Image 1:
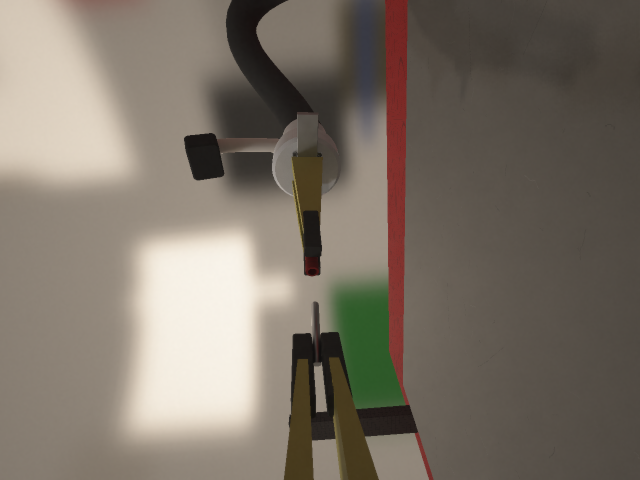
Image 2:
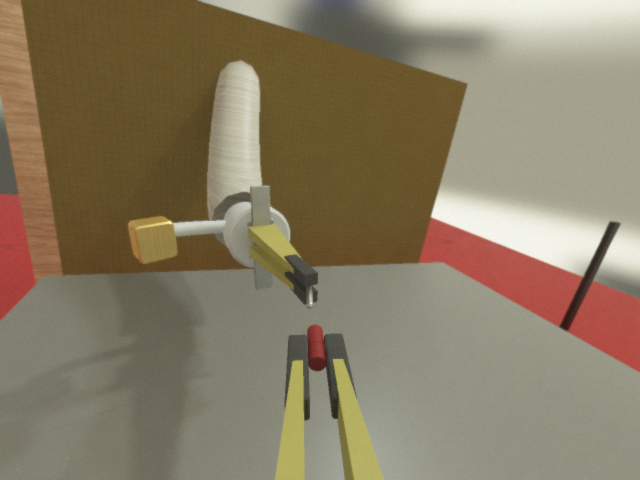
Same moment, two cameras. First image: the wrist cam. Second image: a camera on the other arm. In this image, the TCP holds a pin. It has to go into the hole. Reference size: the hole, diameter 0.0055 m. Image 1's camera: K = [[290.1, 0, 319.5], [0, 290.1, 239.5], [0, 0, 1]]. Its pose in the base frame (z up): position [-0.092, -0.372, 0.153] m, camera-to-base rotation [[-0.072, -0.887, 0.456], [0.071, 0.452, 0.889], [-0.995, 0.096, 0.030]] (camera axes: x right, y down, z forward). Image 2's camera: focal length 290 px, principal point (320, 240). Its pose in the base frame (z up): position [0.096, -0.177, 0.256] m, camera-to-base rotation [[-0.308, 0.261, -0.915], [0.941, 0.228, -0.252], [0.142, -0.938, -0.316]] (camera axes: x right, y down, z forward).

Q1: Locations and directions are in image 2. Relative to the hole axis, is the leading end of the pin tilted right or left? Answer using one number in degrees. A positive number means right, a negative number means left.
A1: 0
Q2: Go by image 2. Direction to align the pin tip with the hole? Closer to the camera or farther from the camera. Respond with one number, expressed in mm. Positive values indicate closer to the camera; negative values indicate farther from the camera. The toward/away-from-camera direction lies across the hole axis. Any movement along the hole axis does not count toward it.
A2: 0.2
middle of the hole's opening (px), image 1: (312, 271)
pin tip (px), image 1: (314, 302)
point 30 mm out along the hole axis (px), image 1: (314, 313)
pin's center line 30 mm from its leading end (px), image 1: (316, 354)
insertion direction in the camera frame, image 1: [-0.07, -0.65, 0.75]
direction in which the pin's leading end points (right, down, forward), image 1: [-0.04, -0.66, 0.75]
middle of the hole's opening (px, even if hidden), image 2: (314, 331)
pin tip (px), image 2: (310, 307)
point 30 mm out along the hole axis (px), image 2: (312, 301)
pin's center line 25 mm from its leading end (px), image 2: (309, 287)
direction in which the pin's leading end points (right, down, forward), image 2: [0.06, 0.33, -0.94]
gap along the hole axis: 24.0 mm
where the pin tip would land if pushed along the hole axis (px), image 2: (311, 331)
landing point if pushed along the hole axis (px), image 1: (312, 269)
